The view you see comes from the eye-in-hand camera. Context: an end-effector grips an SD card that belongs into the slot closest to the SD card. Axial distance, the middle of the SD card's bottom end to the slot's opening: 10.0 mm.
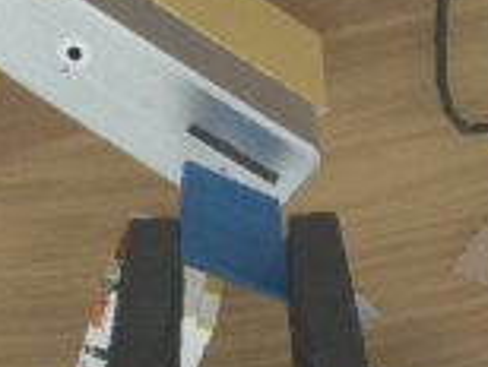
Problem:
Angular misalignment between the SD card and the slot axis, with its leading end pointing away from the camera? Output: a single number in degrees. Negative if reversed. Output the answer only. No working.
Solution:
-5
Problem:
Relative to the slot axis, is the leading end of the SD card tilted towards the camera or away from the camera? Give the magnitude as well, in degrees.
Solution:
Towards, 5°
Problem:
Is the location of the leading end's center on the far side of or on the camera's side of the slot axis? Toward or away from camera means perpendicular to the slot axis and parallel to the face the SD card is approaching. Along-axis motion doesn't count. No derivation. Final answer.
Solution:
Far side
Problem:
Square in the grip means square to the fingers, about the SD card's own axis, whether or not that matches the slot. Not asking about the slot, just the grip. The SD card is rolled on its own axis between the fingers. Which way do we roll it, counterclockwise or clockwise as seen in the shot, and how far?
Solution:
Counterclockwise, 31°
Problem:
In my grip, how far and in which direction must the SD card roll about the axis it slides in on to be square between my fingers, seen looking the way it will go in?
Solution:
31° counterclockwise
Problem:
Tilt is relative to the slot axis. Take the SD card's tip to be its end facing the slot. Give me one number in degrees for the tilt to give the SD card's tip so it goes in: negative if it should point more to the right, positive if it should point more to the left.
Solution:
-7°
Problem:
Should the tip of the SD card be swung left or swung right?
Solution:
It should be swung right.
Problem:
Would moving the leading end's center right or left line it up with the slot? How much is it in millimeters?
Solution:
Left, 0.6 mm
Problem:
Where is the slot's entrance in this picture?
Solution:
(234, 155)
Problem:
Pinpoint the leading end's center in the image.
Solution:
(231, 182)
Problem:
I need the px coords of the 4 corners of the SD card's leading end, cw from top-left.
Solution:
(186, 158), (279, 198), (274, 204), (182, 164)
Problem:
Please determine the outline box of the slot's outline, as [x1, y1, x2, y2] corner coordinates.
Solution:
[185, 122, 281, 186]
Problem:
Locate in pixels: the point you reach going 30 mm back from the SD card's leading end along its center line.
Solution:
(233, 273)
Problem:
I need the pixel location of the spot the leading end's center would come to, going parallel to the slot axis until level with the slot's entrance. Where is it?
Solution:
(235, 161)
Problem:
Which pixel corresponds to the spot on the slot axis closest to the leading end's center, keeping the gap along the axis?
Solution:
(230, 175)
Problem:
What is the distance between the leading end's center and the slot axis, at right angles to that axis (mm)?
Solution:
1.7 mm
